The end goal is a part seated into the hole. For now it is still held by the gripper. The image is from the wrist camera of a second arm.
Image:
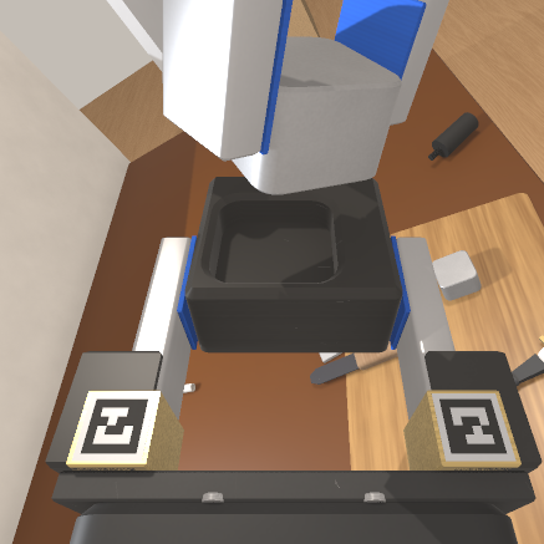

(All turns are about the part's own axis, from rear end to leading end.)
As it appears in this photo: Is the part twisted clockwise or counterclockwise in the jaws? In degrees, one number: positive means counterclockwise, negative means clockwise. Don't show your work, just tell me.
-14
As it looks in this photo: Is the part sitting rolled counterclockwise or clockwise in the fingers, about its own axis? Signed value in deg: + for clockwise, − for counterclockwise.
14
